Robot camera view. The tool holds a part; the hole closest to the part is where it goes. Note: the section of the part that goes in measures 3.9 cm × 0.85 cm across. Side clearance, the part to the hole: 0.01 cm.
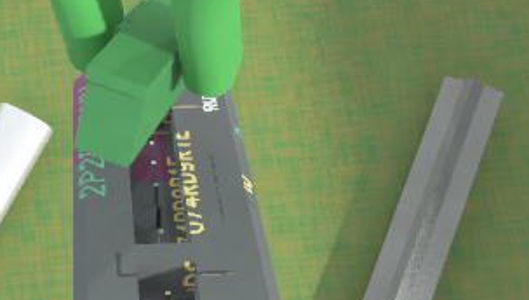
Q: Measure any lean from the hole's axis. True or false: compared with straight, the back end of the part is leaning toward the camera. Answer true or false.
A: false
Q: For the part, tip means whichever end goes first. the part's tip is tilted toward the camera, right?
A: yes
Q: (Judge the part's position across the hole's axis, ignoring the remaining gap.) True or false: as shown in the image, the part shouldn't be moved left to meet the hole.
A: True
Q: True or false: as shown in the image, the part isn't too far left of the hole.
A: False
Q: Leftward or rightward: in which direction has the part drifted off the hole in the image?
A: Leftward
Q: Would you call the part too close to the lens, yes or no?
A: Yes
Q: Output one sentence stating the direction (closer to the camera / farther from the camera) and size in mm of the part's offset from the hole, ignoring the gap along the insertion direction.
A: The part is 2 mm closer to the camera.
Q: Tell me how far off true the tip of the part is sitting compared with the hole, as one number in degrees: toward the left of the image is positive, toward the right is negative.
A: 11°
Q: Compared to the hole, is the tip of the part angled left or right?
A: Left.
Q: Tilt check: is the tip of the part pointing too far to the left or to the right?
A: left
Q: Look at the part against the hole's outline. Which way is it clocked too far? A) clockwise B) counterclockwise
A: A
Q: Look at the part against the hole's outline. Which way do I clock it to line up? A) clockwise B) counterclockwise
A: B
